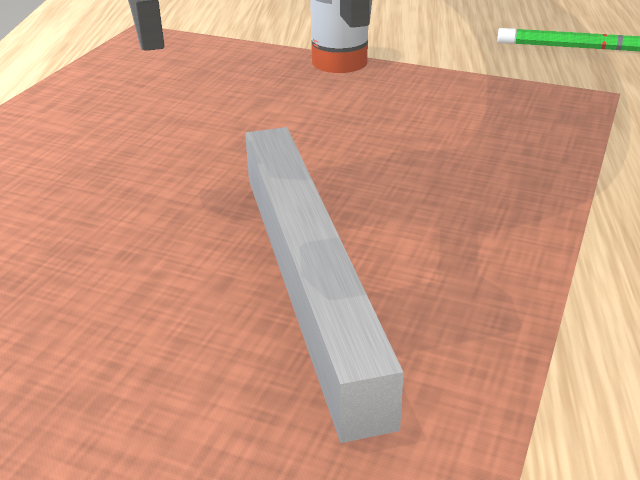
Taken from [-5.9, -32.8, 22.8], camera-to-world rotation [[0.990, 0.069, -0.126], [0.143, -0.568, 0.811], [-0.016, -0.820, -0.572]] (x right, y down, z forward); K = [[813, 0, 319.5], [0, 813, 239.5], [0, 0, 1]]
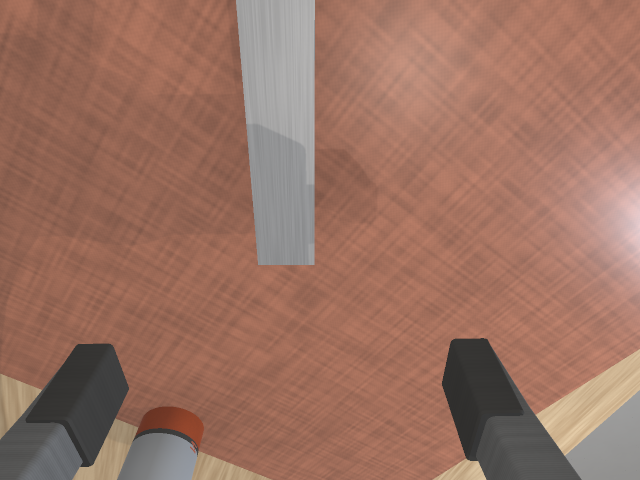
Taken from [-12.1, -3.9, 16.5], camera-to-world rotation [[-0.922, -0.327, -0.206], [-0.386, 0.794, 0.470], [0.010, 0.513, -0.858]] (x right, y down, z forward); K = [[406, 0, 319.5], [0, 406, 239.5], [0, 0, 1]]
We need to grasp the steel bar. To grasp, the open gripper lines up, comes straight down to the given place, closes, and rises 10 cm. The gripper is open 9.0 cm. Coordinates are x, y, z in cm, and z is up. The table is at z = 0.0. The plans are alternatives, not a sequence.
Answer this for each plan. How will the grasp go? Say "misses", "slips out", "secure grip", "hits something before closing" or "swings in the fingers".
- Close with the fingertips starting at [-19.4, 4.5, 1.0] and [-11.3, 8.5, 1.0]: misses
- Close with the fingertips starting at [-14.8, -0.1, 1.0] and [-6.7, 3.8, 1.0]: swings in the fingers
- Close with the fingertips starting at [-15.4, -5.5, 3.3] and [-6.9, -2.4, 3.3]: misses
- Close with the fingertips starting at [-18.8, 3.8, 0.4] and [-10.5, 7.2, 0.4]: swings in the fingers
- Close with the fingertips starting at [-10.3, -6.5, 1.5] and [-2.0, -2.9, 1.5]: hits something before closing
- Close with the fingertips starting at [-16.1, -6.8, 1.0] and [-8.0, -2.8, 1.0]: secure grip
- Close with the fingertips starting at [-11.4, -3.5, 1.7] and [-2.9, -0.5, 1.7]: hits something before closing
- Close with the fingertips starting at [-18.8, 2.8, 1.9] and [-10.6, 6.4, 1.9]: swings in the fingers
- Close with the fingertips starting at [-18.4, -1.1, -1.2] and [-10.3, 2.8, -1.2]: hits something before closing
